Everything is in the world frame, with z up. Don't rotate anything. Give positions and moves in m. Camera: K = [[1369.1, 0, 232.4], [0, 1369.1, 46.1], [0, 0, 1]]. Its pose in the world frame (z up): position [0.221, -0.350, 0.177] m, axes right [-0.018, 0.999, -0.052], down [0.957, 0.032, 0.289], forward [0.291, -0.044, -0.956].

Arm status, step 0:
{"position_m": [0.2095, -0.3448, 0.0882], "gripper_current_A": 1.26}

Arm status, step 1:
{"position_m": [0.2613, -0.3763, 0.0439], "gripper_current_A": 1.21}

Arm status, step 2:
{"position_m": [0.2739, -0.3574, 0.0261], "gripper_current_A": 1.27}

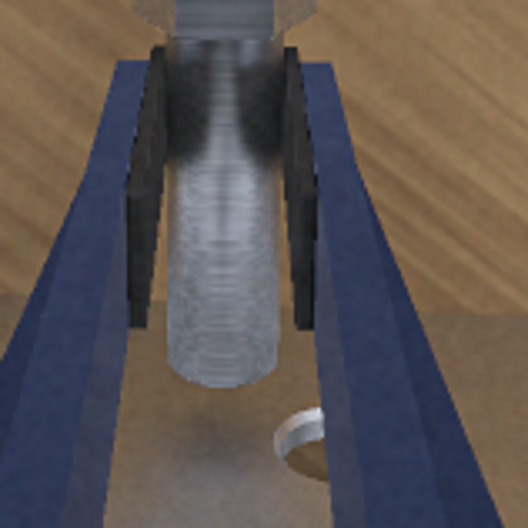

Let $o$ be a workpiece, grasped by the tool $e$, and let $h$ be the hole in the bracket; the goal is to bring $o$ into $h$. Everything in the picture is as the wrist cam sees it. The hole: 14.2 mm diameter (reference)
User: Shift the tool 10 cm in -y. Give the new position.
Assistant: [0.2739, -0.4574, 0.0261]
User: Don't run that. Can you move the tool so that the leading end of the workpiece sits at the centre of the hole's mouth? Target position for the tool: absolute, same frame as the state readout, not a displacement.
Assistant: [0.2802, -0.3428, 0.0333]
